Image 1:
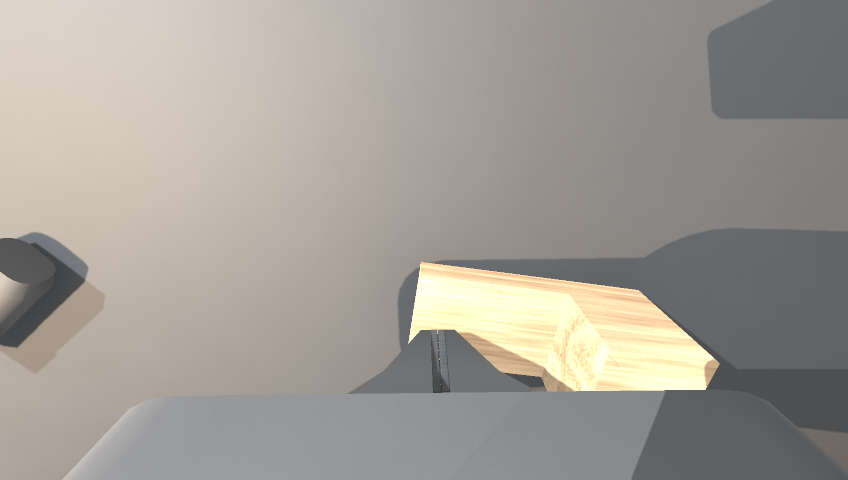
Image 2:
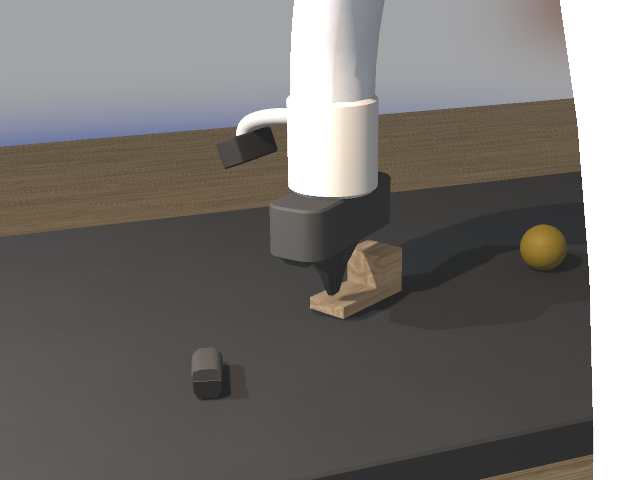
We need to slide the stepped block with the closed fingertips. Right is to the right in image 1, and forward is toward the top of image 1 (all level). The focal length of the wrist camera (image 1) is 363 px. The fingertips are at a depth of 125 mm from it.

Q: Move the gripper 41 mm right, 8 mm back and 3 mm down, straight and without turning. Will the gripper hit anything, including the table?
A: Yes
